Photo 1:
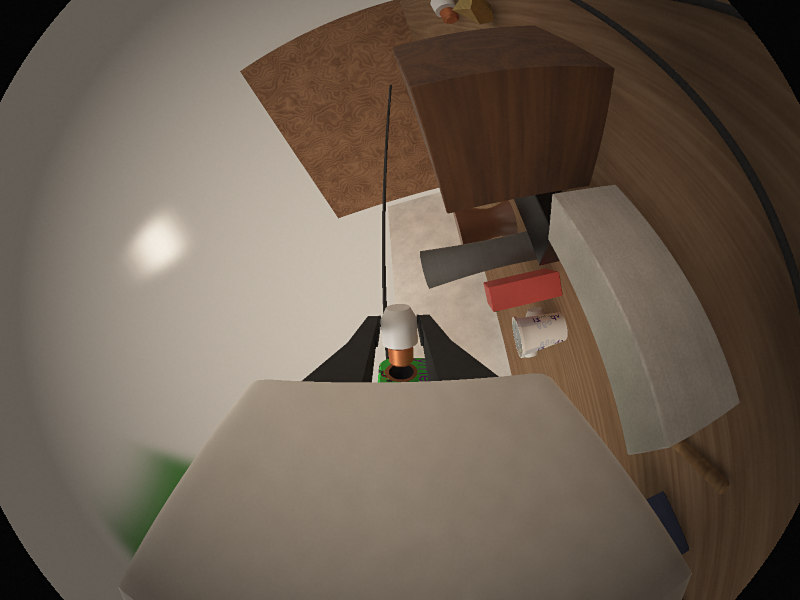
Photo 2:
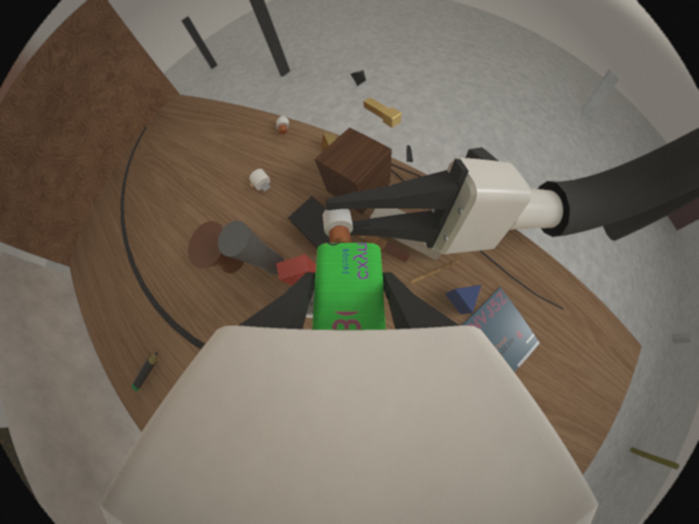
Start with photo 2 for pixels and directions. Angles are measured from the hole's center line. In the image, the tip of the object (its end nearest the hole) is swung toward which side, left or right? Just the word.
right
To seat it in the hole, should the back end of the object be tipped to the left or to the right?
right
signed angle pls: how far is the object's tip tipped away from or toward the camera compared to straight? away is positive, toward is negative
+2°
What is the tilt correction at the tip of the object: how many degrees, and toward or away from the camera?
2° toward the camera
